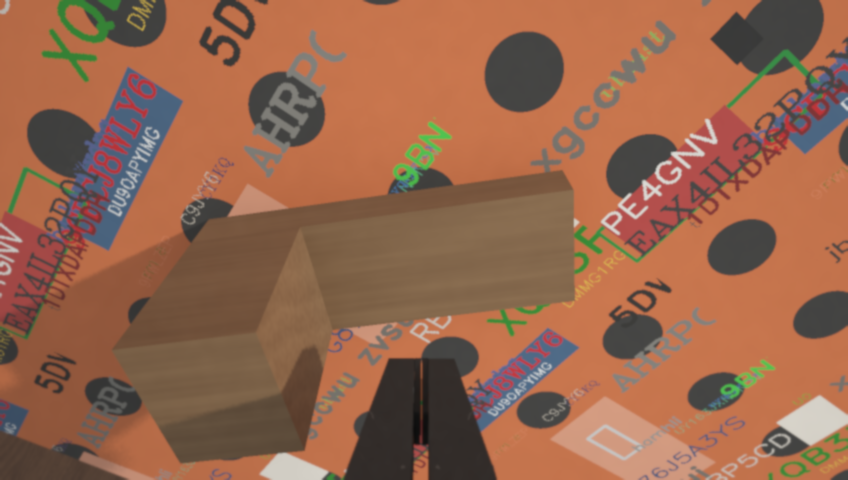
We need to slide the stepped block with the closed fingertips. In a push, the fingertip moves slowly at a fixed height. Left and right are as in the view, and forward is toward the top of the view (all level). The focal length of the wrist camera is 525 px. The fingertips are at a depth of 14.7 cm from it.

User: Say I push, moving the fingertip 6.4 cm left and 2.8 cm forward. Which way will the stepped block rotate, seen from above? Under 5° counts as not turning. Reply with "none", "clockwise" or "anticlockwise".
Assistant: anticlockwise

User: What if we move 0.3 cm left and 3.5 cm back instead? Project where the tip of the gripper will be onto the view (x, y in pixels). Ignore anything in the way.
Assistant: [410, 454]

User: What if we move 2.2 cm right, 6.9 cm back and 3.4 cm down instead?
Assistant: [476, 436]

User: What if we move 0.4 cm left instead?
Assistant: [406, 373]

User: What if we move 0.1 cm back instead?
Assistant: [421, 376]
